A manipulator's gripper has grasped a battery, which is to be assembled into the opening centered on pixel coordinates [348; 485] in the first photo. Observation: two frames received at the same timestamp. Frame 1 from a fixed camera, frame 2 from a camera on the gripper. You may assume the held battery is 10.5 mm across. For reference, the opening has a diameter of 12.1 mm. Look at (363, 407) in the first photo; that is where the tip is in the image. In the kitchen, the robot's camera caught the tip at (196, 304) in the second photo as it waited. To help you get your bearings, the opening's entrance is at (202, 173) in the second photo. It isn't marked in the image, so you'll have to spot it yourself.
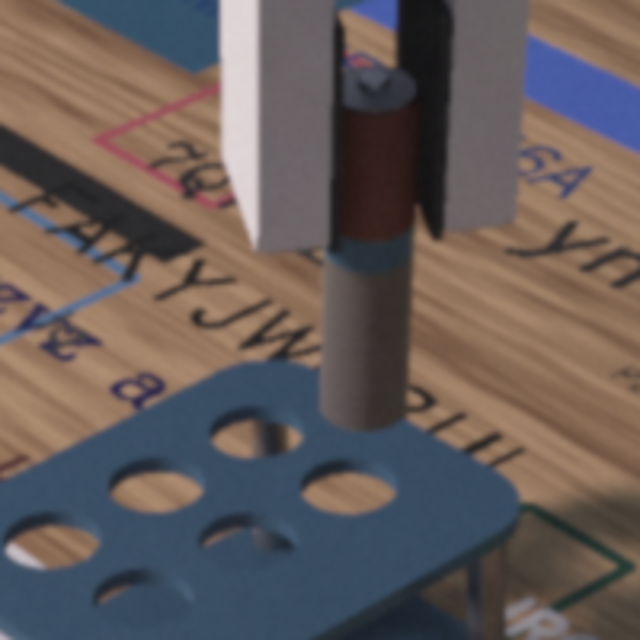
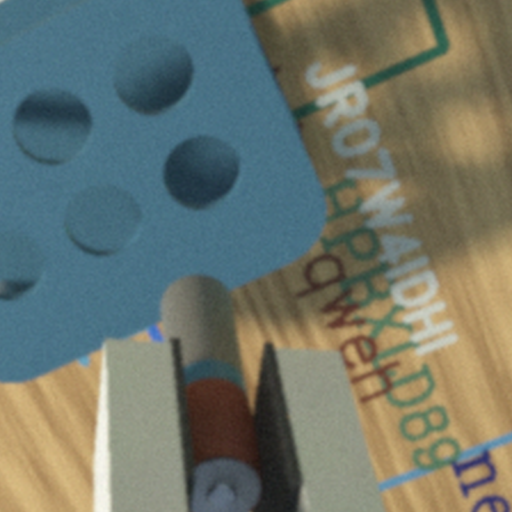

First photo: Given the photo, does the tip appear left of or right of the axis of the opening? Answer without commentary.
right
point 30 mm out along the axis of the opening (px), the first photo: (348, 278)
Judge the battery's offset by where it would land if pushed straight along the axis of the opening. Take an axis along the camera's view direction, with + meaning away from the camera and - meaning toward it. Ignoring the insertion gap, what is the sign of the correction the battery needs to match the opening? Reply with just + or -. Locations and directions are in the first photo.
+
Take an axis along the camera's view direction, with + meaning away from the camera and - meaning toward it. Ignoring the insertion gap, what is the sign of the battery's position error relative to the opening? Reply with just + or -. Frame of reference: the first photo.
-
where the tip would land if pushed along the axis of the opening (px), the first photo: (363, 543)
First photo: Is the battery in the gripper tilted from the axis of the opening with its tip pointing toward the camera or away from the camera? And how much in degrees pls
away, 4°
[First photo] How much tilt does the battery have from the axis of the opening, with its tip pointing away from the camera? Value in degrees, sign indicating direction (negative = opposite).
4
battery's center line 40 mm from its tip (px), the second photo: (218, 470)
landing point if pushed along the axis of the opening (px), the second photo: (187, 248)
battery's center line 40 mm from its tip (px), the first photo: (372, 118)
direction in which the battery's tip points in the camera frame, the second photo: [-0.01, -0.58, 0.82]
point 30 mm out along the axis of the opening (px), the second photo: (218, 254)
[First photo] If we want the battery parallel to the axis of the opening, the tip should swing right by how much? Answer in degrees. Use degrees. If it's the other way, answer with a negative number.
1
